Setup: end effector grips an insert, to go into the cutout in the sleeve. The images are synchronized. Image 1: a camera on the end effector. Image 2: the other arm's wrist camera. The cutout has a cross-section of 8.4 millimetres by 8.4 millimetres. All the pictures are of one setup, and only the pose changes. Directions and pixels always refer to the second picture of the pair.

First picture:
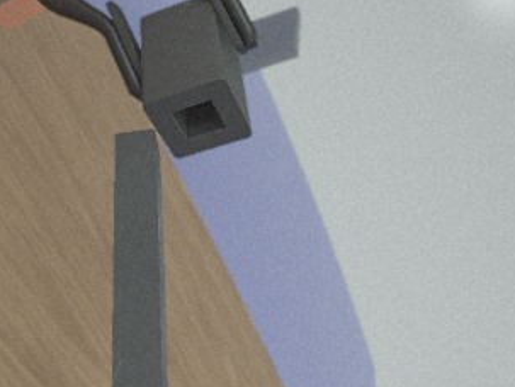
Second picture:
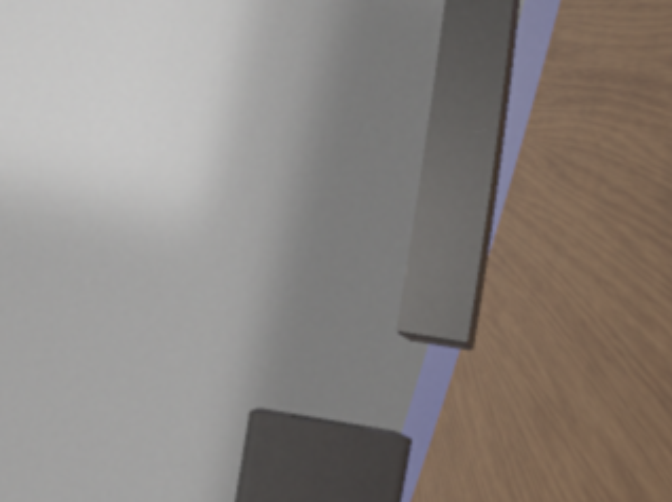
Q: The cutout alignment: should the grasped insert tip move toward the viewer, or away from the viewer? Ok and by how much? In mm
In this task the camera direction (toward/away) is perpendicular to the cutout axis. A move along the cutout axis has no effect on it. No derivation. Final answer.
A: away, 8 mm

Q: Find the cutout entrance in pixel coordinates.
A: [329, 422]

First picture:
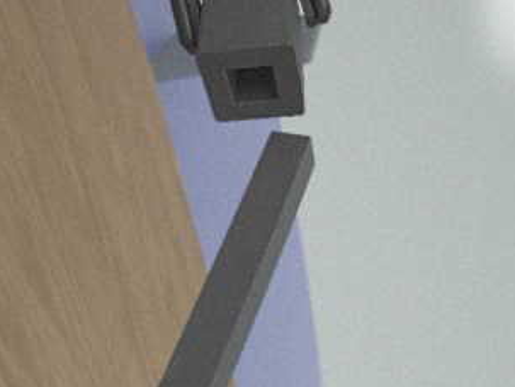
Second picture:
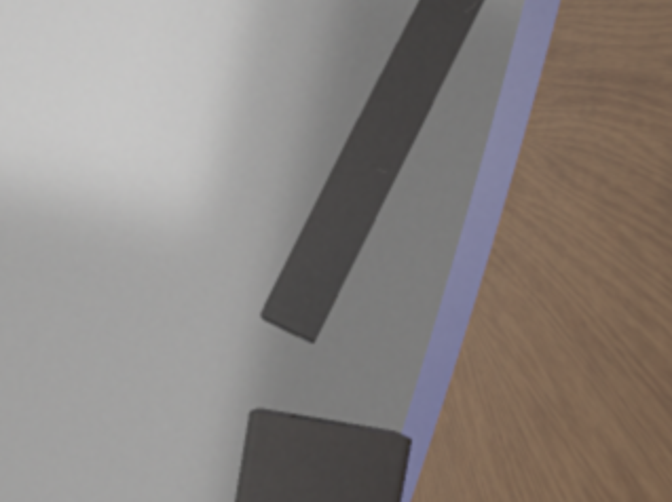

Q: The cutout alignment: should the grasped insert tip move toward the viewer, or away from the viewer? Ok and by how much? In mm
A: toward, 7 mm

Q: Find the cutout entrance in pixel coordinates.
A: [329, 422]

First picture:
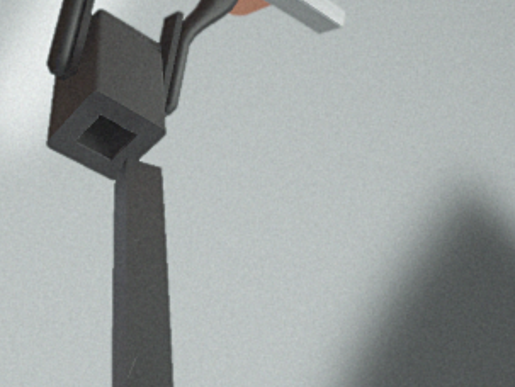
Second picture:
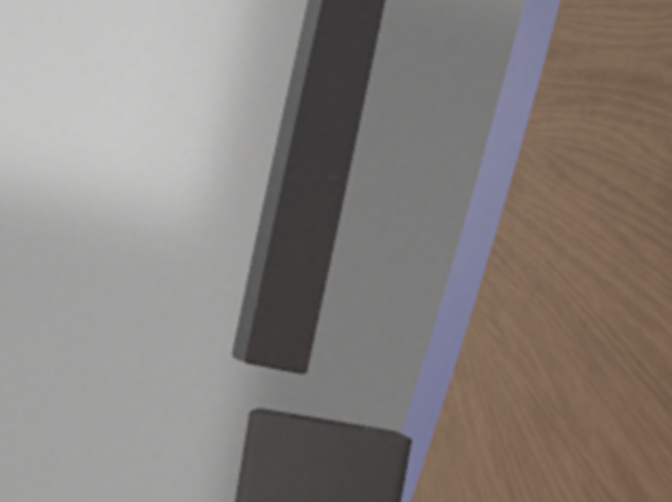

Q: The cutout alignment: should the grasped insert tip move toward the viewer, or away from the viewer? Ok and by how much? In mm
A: 0 mm

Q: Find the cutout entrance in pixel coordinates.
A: [329, 422]

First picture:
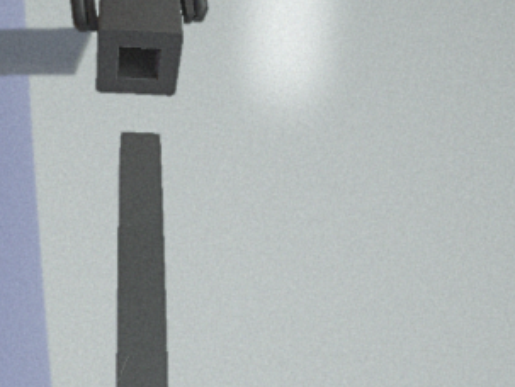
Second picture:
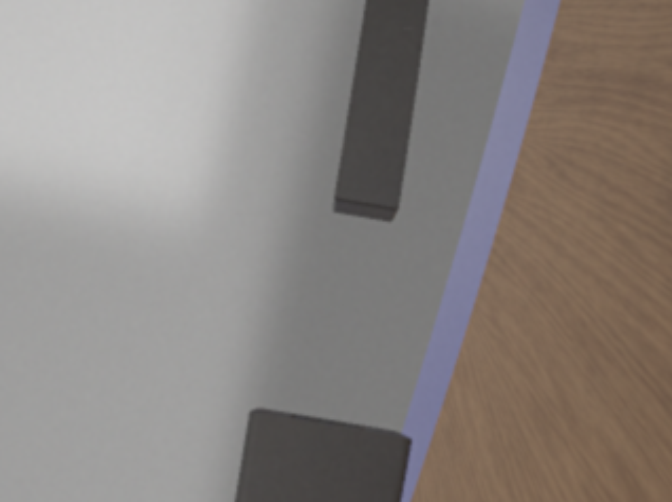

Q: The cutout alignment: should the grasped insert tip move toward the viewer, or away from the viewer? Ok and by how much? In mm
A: 0 mm

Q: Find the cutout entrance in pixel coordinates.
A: [329, 422]

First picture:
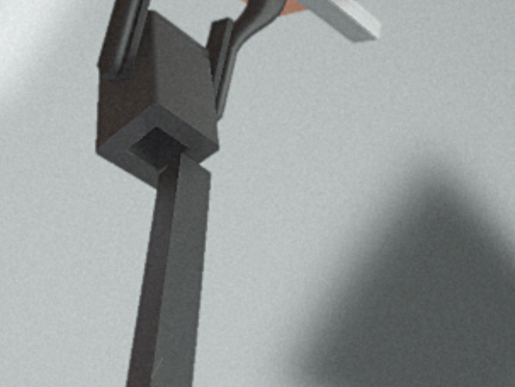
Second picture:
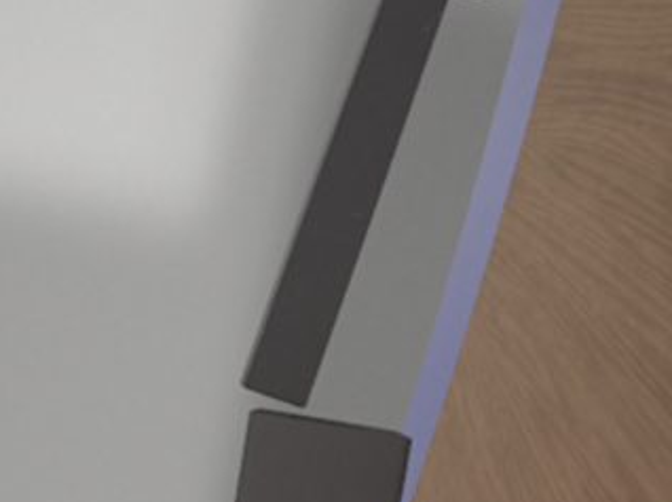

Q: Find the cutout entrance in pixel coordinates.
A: [329, 422]
